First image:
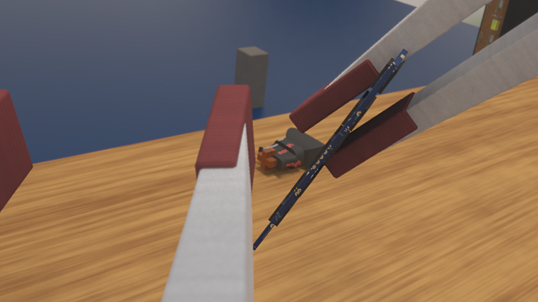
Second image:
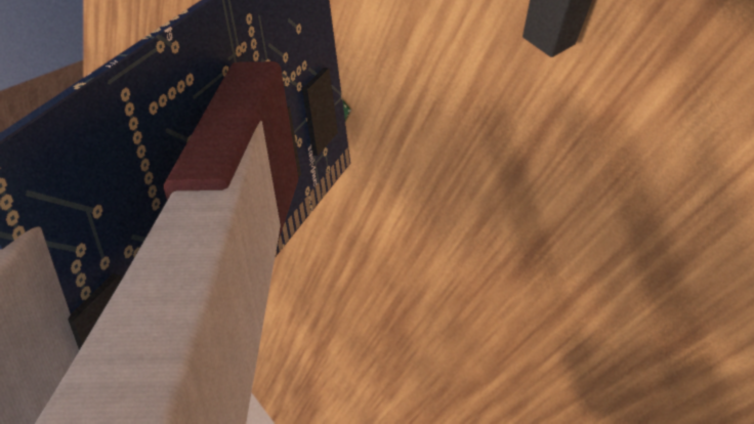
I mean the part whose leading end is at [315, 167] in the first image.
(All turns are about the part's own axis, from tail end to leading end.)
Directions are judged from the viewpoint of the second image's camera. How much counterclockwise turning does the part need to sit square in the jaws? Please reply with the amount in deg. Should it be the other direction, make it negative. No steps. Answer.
17.4
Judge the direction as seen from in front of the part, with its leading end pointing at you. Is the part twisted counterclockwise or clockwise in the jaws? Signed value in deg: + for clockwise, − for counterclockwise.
-17.4
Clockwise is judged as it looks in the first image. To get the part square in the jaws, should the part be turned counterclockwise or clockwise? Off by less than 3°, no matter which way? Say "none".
Clockwise
